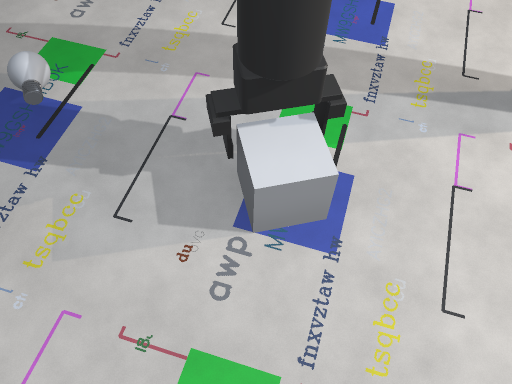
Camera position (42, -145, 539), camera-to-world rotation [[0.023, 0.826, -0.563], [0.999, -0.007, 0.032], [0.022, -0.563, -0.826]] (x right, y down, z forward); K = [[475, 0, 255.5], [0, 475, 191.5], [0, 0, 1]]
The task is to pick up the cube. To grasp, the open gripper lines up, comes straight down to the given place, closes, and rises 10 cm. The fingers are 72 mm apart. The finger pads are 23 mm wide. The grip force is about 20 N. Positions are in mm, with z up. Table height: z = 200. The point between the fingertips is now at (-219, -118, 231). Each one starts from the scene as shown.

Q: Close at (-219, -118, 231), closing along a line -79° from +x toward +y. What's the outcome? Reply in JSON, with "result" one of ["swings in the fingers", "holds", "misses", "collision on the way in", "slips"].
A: {"result": "holds"}

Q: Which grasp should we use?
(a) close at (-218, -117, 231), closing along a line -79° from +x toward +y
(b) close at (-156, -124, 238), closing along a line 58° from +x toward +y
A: (a)

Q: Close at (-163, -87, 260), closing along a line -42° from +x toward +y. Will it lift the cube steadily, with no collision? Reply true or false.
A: false

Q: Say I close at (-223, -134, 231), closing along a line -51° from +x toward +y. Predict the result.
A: It slips out as the fingers close.

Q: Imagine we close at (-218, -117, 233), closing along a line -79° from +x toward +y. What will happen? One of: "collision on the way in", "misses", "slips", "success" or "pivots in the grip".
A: success

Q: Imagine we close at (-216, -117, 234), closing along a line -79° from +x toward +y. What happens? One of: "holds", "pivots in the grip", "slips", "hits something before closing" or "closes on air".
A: holds
